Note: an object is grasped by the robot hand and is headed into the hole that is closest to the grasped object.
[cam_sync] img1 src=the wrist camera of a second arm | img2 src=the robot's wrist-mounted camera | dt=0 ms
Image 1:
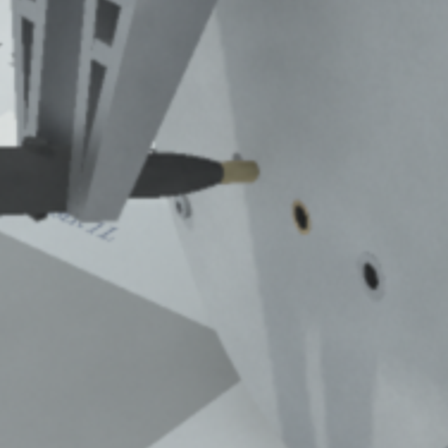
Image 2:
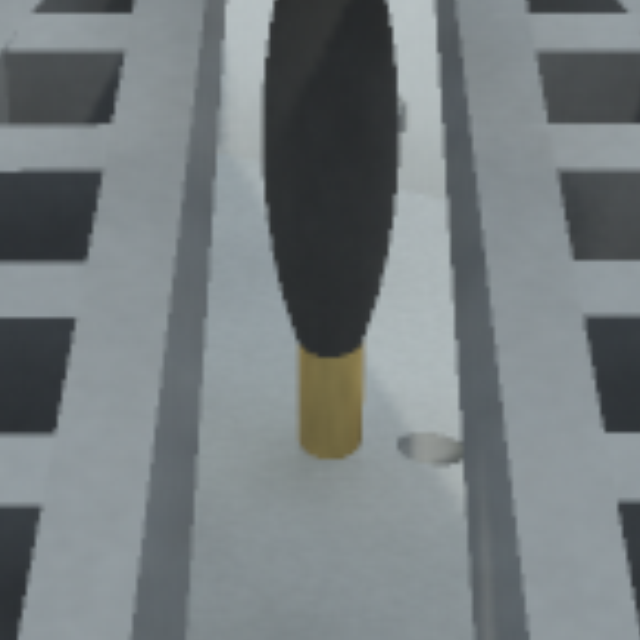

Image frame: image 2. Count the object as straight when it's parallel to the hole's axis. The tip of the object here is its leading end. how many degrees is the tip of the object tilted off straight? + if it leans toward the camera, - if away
-17°
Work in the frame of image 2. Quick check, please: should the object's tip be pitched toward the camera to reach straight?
Yes
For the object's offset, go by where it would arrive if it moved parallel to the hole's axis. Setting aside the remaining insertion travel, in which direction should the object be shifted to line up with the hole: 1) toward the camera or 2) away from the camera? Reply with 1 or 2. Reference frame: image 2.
2
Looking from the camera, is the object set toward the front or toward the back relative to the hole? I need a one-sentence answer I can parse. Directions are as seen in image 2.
It is set toward the front.
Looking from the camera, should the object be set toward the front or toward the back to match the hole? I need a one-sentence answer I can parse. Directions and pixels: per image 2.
It should be set toward the back.
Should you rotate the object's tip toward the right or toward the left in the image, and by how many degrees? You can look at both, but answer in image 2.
Toward the left, 5°
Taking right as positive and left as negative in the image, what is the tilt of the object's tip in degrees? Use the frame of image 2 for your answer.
5°
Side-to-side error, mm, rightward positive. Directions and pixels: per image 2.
-5.9 mm
